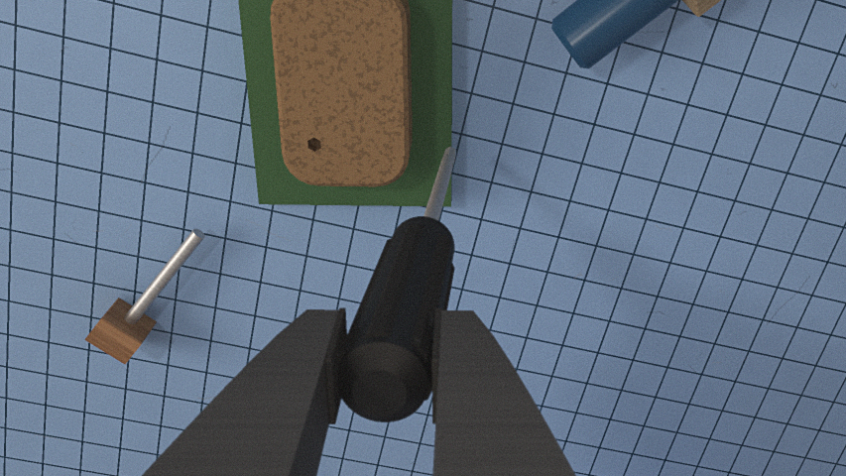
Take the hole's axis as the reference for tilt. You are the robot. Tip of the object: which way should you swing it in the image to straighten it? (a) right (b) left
b
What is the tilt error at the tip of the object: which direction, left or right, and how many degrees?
Right, 4°
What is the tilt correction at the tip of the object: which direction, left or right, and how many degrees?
Left, 4°
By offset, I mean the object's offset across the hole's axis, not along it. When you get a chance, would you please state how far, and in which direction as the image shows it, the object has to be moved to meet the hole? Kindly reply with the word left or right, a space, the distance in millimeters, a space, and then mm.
left 41.7 mm
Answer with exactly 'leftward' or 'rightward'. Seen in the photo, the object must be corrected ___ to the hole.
leftward
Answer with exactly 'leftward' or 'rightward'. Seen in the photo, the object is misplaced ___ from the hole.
rightward
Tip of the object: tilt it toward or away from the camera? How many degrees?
Toward, 2°
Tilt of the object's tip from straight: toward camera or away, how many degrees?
Away, 2°
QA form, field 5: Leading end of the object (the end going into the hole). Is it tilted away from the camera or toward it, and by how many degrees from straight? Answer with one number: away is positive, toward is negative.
2°
